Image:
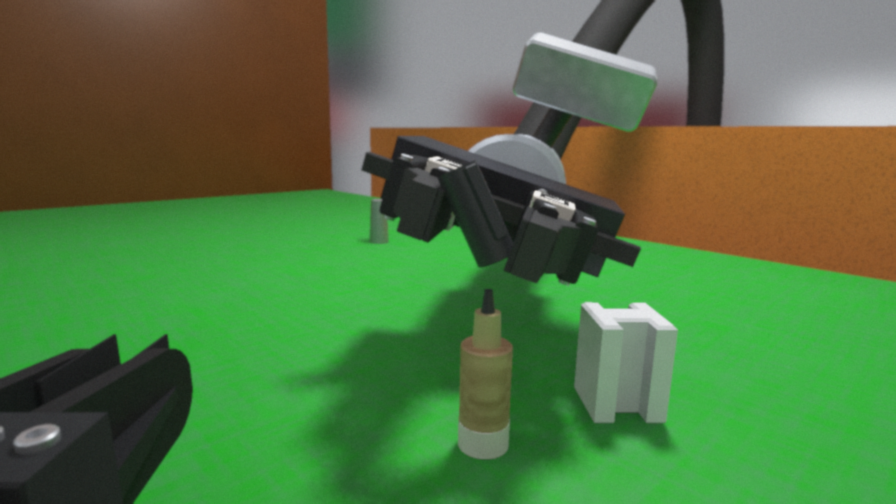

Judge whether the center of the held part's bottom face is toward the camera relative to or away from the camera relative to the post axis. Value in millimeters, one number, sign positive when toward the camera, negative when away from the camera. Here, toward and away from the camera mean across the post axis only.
-11.8
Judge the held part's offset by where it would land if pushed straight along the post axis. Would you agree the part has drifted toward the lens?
No
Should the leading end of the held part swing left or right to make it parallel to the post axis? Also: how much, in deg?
Left, 26°
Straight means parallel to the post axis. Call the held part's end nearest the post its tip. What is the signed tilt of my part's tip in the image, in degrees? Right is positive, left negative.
26°
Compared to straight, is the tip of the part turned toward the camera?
Yes
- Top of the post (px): [488, 290]
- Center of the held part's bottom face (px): [497, 258]
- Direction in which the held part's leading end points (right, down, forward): [0.42, 0.90, 0.10]
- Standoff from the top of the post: 7.7 mm
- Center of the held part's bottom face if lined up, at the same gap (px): [489, 267]
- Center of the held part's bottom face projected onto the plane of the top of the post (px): [496, 280]
